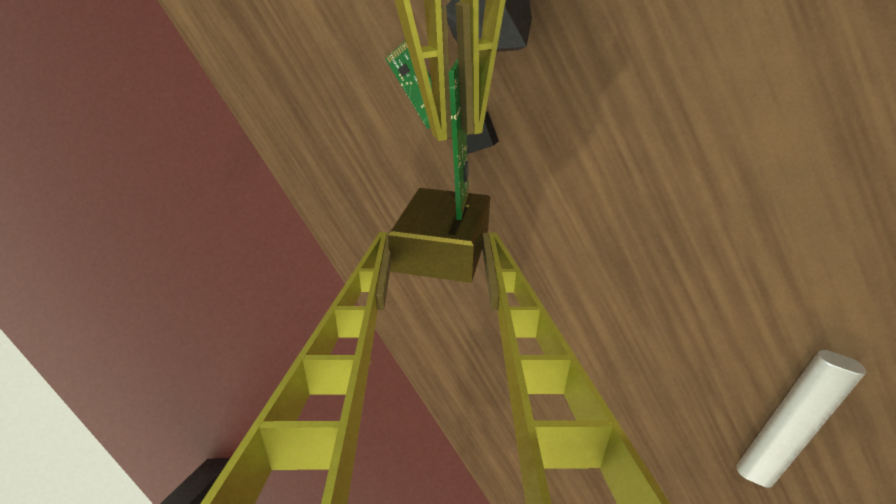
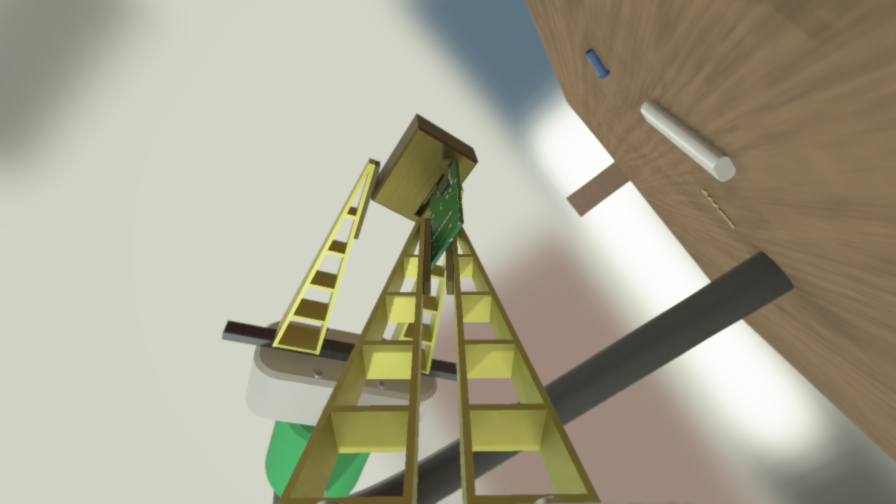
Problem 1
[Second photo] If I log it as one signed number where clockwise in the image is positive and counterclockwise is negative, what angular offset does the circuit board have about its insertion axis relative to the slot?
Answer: -3.2°

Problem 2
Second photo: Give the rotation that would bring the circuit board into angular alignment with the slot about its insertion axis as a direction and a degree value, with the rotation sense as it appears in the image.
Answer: clockwise 3.2 deg

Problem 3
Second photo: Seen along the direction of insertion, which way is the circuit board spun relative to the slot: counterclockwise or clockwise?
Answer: It's spun counterclockwise.

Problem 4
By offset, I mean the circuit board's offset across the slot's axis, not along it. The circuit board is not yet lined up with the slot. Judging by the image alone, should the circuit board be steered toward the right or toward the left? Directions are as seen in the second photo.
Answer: Toward the left

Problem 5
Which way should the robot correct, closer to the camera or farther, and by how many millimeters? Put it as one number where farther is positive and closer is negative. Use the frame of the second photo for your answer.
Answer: +6.9 mm

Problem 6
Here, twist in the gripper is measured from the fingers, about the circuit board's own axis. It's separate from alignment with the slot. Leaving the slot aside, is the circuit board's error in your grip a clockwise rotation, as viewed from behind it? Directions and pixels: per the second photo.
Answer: Yes

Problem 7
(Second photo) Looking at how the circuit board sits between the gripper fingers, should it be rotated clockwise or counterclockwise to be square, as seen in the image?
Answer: Counterclockwise

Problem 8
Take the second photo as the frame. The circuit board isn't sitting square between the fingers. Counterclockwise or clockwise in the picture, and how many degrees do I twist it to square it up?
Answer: Counterclockwise, 30.1°

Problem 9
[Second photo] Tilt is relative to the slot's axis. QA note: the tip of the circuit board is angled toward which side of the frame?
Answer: Right
